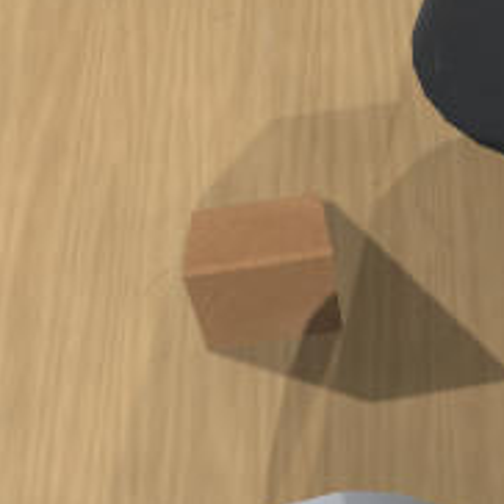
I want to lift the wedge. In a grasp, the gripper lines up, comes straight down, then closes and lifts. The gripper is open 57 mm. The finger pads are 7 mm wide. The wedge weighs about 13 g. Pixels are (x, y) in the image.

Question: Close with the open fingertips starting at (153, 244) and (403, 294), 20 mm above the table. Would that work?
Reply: Yes
